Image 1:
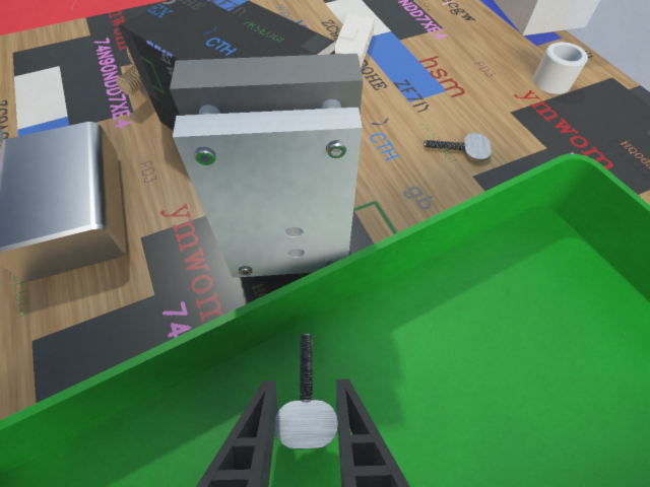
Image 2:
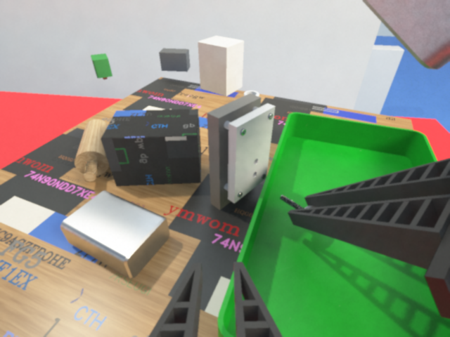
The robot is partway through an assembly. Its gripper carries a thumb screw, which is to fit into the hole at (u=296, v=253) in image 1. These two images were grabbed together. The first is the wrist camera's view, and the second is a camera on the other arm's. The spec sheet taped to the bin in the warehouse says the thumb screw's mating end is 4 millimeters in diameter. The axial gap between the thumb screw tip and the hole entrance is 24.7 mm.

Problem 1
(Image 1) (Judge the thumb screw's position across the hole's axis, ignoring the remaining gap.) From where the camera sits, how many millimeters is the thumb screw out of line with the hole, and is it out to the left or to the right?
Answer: 1.9 mm, to the right
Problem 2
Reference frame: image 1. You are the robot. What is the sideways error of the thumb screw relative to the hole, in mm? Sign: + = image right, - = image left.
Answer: +1.9 mm
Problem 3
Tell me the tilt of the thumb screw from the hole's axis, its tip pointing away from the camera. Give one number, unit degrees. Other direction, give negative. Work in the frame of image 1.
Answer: 0
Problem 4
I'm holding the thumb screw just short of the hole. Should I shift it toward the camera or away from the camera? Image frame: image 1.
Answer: I should shift it toward the camera.
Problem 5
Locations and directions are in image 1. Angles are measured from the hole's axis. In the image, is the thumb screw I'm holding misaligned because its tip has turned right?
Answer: Yes
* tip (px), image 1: (306,336)
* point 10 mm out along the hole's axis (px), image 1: (297,281)
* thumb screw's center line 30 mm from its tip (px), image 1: (306,444)
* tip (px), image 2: (281,197)
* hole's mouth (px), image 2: (254,174)
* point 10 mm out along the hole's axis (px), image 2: (265,180)
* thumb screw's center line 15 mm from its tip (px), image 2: (298,207)
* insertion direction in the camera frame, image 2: [-0.74, -0.42, 0.52]
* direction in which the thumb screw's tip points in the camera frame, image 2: [-0.71, -0.45, 0.55]
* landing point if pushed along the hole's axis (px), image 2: (255,182)
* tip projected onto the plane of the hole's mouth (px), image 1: (302,266)
